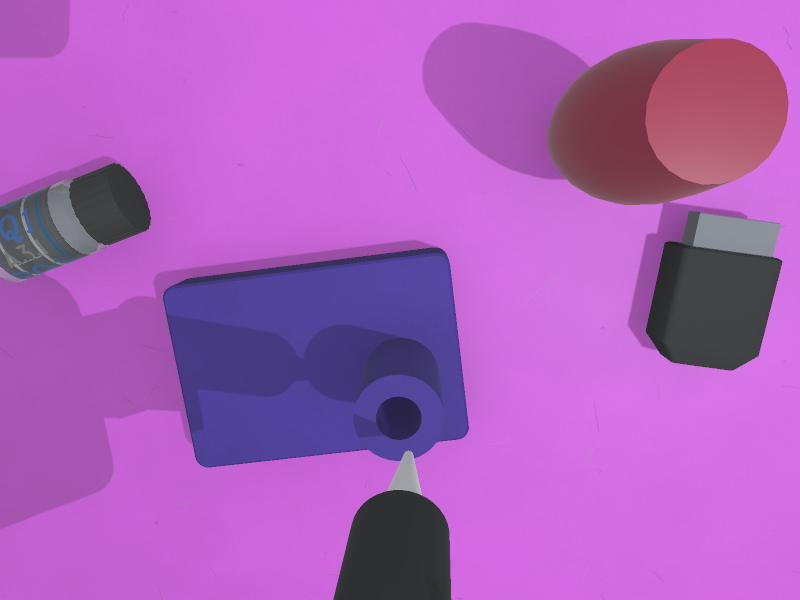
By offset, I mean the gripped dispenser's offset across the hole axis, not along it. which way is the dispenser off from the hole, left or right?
right
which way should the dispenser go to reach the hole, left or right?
left
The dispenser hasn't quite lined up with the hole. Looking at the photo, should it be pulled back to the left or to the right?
It should be pulled back to the left.
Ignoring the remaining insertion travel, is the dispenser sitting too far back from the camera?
Yes.
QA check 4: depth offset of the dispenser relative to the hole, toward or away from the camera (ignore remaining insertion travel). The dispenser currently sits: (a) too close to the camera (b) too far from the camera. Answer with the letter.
b
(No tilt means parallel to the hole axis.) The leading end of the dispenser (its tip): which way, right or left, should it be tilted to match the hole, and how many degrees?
Left, 2.2°
